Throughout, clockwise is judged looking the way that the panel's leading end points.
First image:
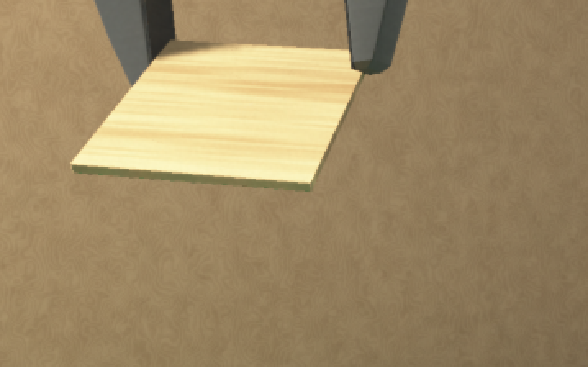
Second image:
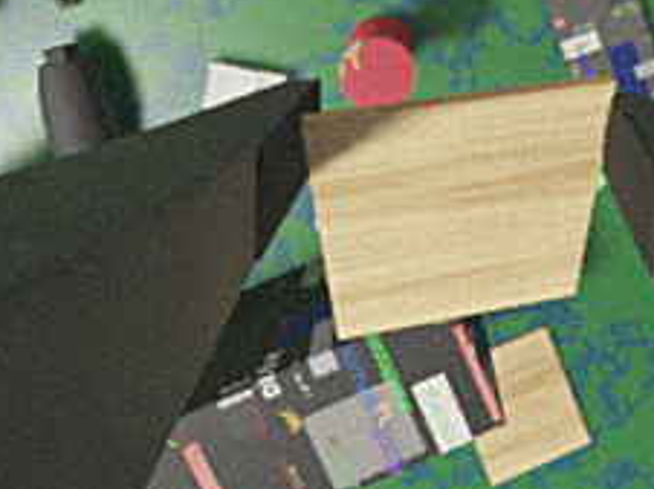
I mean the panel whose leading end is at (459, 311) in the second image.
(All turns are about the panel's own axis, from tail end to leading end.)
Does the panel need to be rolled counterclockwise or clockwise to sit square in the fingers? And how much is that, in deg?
clockwise, 13°
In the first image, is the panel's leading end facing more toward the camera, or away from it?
toward
